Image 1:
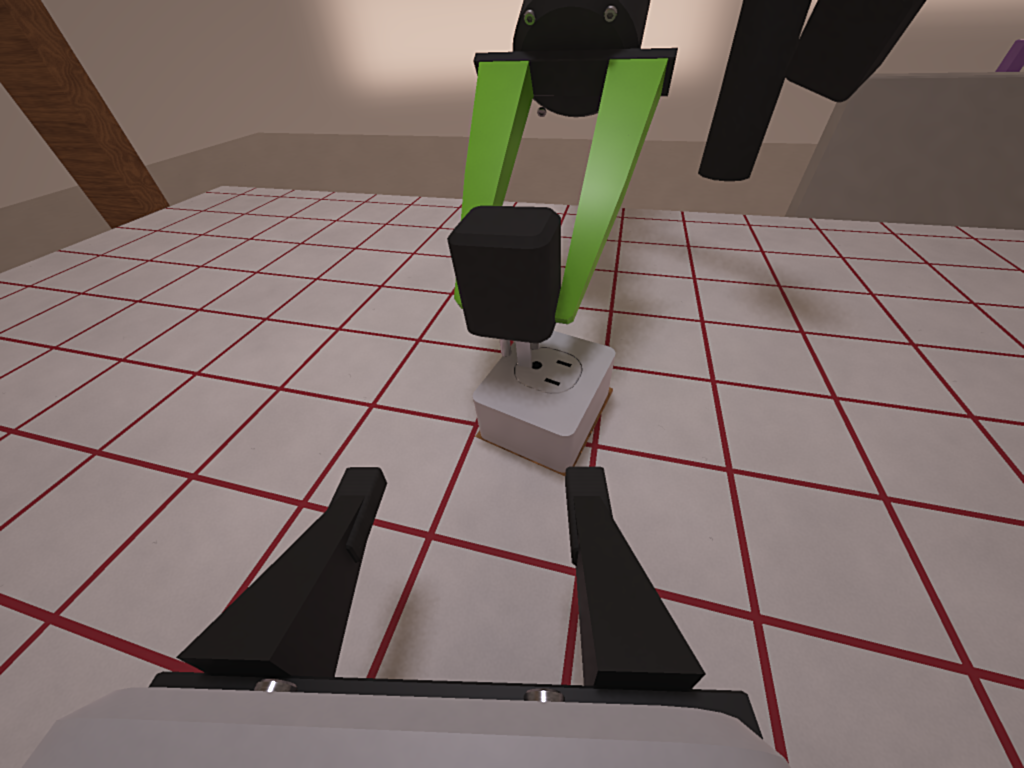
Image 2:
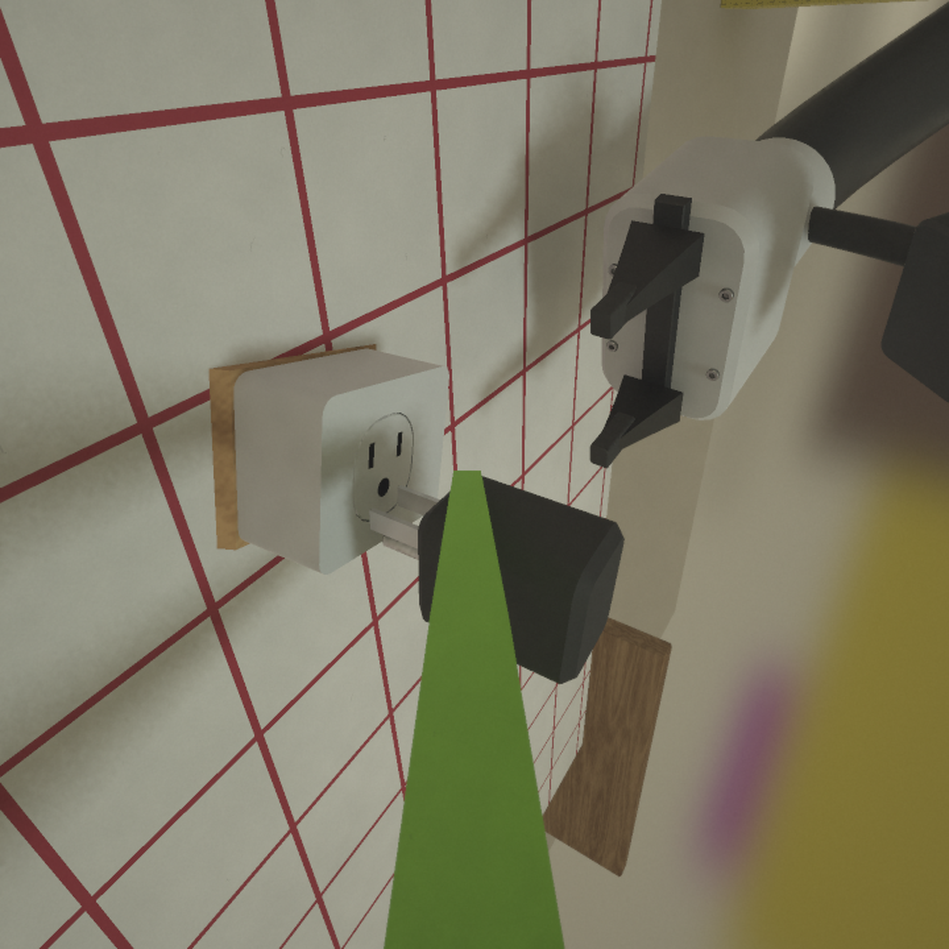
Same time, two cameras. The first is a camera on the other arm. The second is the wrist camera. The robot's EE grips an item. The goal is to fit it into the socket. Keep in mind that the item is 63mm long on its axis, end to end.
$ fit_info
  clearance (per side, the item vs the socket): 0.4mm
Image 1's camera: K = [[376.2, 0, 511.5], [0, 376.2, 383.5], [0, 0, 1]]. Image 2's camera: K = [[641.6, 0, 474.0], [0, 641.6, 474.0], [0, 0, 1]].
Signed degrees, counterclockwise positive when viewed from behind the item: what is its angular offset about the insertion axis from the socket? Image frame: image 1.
+12
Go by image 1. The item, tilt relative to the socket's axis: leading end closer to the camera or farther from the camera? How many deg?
closer, 1 degree
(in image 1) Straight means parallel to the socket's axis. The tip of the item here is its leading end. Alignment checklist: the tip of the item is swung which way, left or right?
right
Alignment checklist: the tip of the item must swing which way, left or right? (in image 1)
left
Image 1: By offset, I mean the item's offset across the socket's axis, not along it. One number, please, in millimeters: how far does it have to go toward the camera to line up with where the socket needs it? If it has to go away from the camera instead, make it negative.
+7.8 mm
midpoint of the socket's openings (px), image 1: (547, 369)
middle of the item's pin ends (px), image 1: (518, 355)
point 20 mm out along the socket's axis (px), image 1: (548, 335)
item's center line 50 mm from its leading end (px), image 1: (507, 255)
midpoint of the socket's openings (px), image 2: (384, 467)
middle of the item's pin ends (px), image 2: (385, 521)
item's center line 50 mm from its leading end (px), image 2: (548, 587)
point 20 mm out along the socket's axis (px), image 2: (447, 487)
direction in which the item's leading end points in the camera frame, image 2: [-0.87, -0.30, 0.40]
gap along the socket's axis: 1.7 mm
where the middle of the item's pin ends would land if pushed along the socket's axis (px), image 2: (380, 519)
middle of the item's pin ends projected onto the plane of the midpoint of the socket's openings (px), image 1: (518, 358)
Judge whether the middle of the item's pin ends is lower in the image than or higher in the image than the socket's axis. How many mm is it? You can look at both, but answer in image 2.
lower, 13.9 mm
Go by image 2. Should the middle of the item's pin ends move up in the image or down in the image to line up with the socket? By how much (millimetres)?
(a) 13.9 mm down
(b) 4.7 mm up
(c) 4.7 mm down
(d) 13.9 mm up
d
